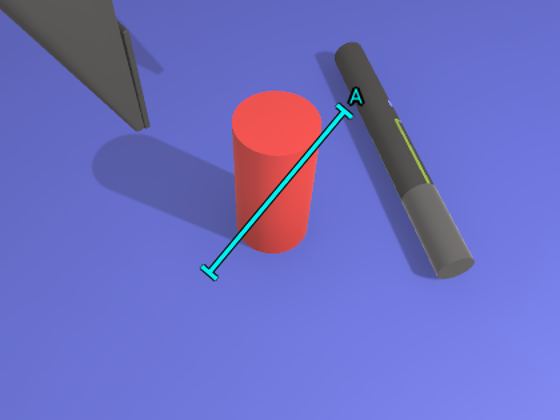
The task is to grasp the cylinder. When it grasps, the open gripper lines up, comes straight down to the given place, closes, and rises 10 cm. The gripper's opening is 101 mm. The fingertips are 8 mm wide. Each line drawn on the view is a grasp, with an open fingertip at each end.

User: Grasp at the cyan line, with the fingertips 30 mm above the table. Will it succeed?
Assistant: Yes.
